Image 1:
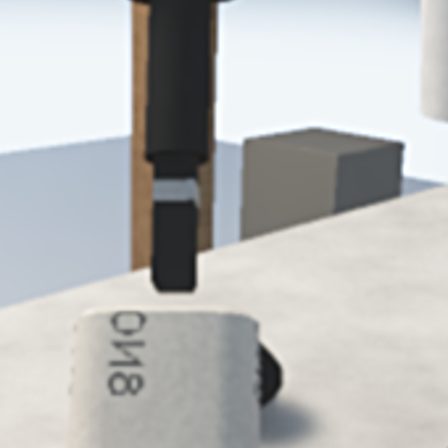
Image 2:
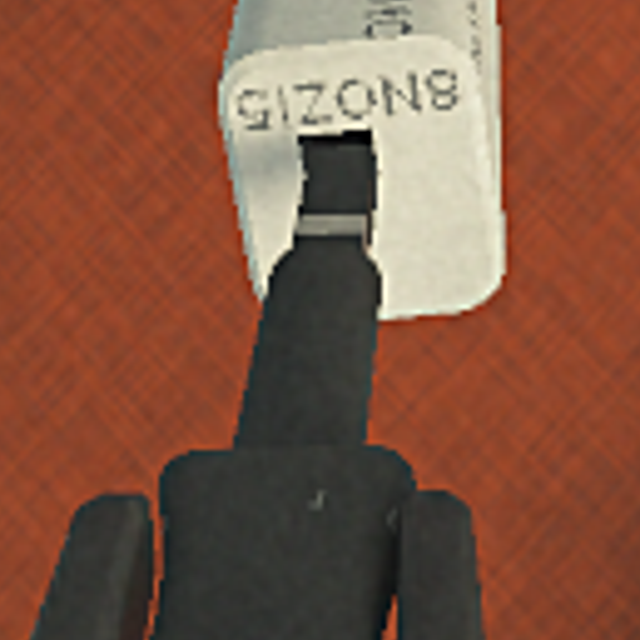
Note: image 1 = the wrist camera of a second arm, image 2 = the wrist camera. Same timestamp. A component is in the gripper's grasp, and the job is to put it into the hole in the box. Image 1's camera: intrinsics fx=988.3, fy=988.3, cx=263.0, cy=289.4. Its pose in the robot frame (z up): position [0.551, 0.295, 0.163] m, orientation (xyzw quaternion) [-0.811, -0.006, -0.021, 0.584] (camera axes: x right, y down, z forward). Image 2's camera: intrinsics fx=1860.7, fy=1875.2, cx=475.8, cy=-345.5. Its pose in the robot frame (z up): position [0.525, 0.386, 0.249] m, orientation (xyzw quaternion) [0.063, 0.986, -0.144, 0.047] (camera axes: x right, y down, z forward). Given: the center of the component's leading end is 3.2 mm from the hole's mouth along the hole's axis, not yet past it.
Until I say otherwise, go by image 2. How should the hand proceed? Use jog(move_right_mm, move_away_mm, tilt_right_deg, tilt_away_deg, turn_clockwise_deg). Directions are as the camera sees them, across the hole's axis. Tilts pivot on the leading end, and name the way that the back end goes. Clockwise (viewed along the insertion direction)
jog(-0.4, 1.8, 2, 7, -4)

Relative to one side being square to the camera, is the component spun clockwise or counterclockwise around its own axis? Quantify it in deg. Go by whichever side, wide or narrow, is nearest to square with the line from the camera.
counterclockwise, 12 degrees
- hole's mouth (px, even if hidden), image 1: (183, 328)
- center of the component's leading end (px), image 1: (173, 290)
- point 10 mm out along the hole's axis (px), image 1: (186, 229)
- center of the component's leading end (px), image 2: (345, 164)
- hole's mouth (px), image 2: (338, 157)
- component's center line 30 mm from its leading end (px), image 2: (290, 498)
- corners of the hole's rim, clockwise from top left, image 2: (299, 137), (370, 129), (377, 176), (307, 184)
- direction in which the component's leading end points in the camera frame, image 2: [0.01, -0.24, 0.97]
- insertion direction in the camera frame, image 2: [0.00, -0.35, 0.94]
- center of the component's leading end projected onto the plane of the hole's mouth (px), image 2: (348, 133)
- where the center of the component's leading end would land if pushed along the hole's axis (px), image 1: (172, 323)

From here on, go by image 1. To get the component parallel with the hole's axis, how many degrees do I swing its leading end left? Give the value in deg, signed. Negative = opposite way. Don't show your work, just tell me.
0
